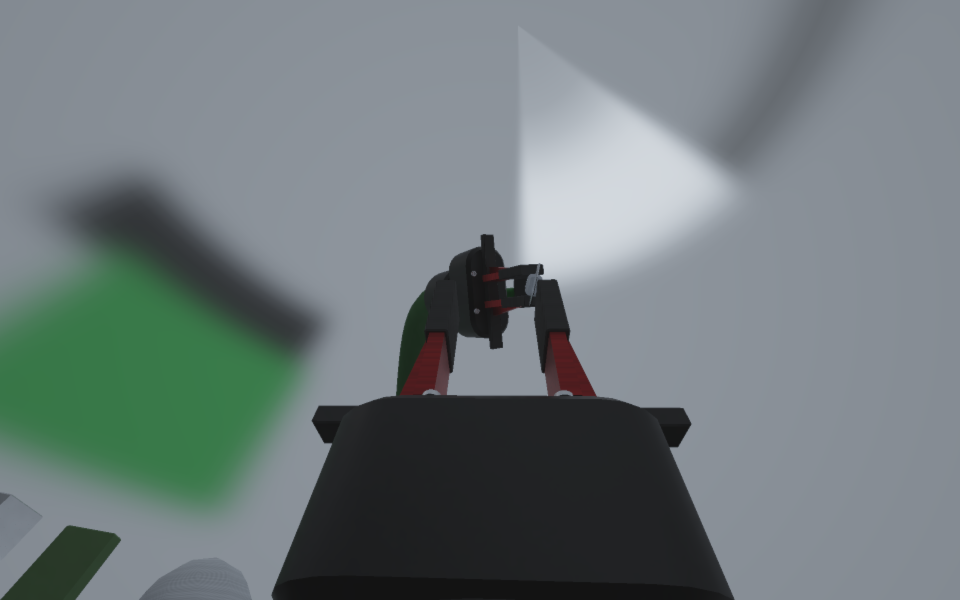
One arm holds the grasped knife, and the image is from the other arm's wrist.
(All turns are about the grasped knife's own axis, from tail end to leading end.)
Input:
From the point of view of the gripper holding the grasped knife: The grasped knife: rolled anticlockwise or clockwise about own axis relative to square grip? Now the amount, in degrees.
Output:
16.8° anticlockwise
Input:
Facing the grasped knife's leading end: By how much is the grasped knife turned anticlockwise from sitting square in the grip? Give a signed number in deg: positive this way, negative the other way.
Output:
-16.8
